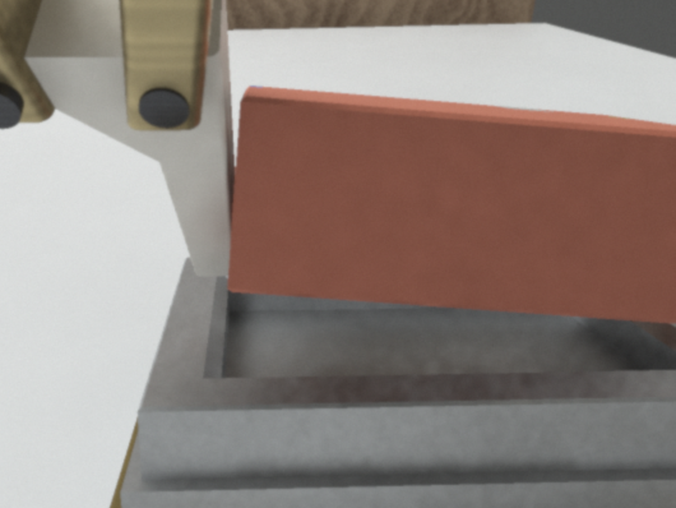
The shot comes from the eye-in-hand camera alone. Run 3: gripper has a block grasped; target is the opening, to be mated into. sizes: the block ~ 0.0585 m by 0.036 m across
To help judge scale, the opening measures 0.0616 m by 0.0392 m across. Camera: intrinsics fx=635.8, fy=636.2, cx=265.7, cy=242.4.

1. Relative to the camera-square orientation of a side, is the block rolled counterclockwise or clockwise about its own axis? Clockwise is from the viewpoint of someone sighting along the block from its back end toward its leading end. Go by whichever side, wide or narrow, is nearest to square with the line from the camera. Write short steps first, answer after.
Across its leading end, its midline runs from [237, 249] to [636, 278]
Square to the camera, that would run from [248, 233] to [665, 300]
So it's rolled about 18° counterclockwise
Final answer: Counterclockwise
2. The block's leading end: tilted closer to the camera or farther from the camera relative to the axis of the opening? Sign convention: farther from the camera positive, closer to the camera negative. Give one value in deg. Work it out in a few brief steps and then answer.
If it were straight, the block would be seen about 73° from end-on
It's seen about 74° from end-on
Its back end leans 74 - 73 = 1° farther from the camera, so its leading end points closer to the camera
Final answer: -1
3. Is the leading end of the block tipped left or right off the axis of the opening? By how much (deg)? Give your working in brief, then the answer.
Leading end at [439, 264]
20 mm back along its center line: [462, 121]
If it were straight, that would be at [449, 120]
The difference has a component of 12.6 px right
At about 7.81 px/mm, that's 12.6 / 7.81 = 1.6 mm
Its back end leans asin(1.6 / 20) = 5° that way, so its leading end points left
Final answer: Left, 5°
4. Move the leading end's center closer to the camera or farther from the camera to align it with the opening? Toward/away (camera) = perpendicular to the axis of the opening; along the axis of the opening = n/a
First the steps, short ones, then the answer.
Leading end at [439, 264], opening at [427, 307]
Gap along the axis ≈ 8.5 mm
Pushed straight in, it lands at [434, 319]
Its miss has a component of 11.6 px closer to the camera
Scale that way ≈ 2.45 px/mm
Offset = 11.6 / 2.45 = 4.7 mm
Final answer: Farther
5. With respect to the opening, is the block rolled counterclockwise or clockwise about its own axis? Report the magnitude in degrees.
Clockwise, 1°
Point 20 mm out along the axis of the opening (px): [436, 177]
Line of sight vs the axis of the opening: 69°
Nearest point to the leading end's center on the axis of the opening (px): [430, 254]
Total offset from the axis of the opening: 4.9 mm
